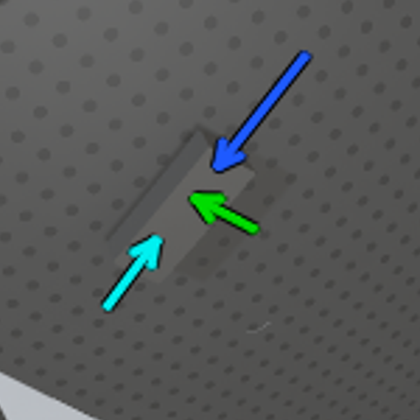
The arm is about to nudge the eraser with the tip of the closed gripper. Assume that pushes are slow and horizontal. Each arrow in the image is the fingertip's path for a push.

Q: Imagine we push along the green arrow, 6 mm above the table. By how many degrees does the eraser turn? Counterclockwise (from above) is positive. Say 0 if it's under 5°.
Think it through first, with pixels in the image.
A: The push goes from (254, 229) to (195, 198).
In the image, it goes mostly left.
The center of mass is at (179, 209).
The push's line passes above the center of mass.
Pushing left, above the center of mass, turns it counterclockwise.
Answer: 29
